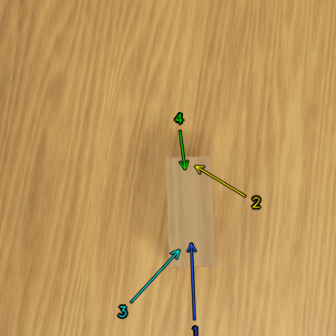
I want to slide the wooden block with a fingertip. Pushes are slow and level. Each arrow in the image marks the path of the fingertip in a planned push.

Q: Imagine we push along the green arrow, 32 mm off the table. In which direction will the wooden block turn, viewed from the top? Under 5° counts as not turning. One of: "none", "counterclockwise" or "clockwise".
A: none
